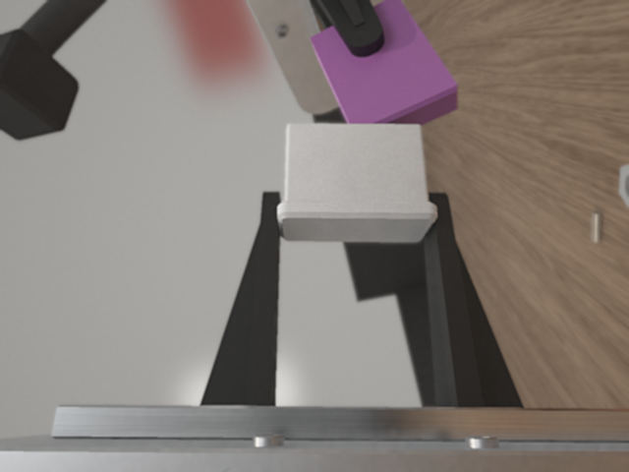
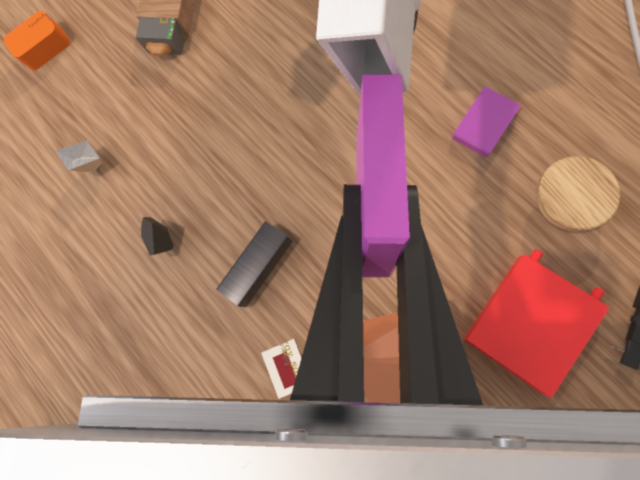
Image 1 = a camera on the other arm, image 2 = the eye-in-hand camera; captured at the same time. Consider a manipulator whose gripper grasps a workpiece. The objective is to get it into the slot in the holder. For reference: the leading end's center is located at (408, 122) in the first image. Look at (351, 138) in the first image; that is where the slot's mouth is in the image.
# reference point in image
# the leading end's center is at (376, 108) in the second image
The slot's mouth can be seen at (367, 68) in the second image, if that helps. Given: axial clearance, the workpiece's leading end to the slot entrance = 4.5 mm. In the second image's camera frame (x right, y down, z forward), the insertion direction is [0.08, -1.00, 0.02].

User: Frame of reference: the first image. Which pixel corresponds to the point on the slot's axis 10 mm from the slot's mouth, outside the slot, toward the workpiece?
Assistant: (350, 106)
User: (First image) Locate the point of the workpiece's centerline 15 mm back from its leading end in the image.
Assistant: (386, 84)
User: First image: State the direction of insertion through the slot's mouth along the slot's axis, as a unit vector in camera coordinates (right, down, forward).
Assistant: [-0.01, 0.93, -0.37]
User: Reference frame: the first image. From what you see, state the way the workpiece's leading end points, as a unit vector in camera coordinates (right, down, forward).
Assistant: [0.28, 0.82, -0.50]
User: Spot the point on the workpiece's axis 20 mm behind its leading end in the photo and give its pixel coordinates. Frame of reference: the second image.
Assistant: (378, 177)
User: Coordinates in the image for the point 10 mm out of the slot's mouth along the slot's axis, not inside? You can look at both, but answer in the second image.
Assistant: (364, 112)
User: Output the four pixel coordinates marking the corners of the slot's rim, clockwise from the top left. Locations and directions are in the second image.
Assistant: (327, 42), (374, 38), (399, 89), (362, 91)
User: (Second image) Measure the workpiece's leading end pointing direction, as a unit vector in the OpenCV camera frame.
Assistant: [0.03, -0.94, 0.34]
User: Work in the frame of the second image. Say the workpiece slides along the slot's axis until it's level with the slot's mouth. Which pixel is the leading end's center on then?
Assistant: (377, 90)
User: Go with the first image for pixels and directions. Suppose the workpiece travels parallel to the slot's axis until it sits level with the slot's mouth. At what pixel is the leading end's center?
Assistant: (409, 137)
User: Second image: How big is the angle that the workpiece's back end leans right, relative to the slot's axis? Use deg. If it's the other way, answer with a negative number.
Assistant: +5
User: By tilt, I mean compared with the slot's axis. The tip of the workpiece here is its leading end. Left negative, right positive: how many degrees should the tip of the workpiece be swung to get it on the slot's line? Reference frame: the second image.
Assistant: 5°
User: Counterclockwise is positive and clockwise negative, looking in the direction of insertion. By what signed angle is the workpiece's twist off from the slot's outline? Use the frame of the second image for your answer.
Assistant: -17°
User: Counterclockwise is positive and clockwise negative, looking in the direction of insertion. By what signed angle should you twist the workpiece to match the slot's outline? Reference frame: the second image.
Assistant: +17°
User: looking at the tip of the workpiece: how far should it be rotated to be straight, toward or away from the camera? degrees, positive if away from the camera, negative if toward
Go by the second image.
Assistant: -19°
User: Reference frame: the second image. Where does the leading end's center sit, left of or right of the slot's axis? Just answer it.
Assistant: Right
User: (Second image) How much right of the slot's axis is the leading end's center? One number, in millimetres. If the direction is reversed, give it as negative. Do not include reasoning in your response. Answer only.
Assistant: +2.9
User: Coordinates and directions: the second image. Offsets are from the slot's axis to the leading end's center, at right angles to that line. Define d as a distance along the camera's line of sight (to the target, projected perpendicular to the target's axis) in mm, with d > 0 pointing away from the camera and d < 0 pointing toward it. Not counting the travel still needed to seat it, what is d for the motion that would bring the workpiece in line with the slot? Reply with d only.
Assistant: -14.4
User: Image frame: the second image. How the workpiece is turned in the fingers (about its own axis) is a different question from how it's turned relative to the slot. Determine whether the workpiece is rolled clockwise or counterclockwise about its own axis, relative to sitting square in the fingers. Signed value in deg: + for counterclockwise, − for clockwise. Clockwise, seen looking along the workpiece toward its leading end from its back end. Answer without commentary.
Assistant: 0
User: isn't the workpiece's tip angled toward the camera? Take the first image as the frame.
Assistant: yes
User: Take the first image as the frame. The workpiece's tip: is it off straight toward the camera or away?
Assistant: Toward, by 6°.
